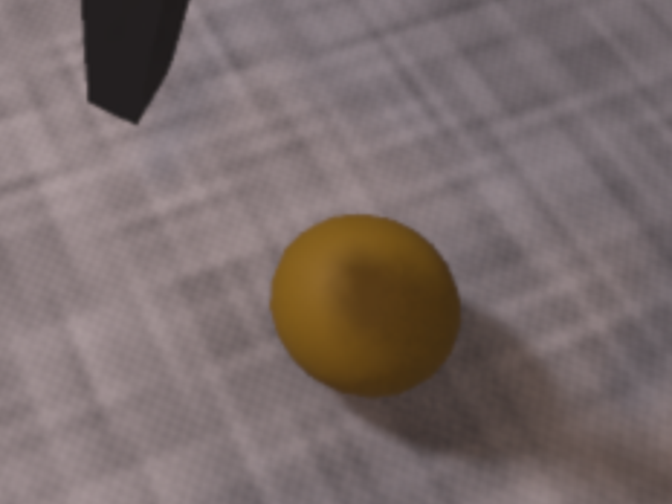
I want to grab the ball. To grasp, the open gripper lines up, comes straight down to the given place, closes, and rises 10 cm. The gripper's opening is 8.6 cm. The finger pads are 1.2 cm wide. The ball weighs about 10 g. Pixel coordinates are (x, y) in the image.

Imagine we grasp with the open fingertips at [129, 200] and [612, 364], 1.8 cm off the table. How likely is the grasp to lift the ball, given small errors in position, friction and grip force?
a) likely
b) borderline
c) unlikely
a
